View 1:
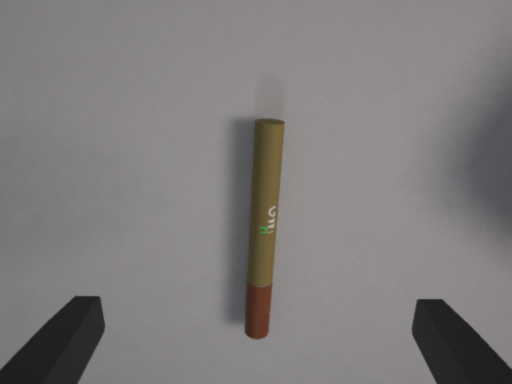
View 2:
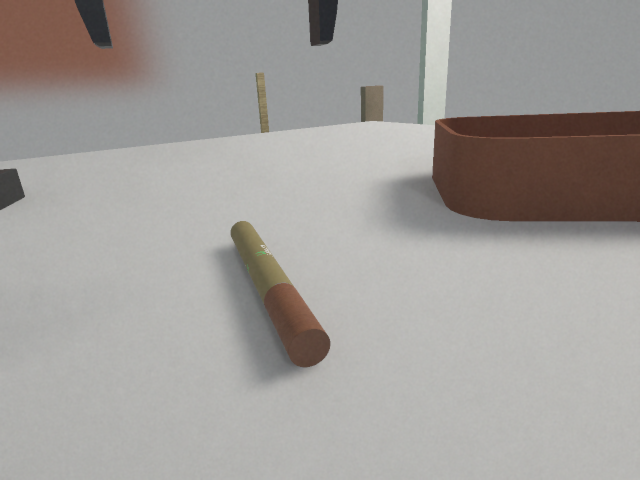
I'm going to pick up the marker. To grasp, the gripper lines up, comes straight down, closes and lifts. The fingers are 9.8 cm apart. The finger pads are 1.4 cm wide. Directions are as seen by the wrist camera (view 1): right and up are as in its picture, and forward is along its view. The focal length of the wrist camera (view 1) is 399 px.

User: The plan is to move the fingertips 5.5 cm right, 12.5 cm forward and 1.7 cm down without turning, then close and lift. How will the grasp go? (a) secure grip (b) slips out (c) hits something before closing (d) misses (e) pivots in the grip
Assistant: c

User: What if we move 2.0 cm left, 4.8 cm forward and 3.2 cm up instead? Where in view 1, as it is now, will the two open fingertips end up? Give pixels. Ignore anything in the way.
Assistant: (98, 204) and (324, 206)

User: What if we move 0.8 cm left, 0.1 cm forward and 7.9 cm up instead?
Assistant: (78, 62) and (386, 63)

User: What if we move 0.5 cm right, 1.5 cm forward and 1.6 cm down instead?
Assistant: (134, 343) and (412, 346)

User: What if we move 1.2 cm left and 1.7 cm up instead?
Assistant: (66, 256) and (377, 259)

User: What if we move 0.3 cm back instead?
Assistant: (98, 314) and (418, 317)

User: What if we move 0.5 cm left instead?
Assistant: (87, 311) and (399, 314)

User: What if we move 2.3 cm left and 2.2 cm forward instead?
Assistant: (63, 294) and (328, 297)
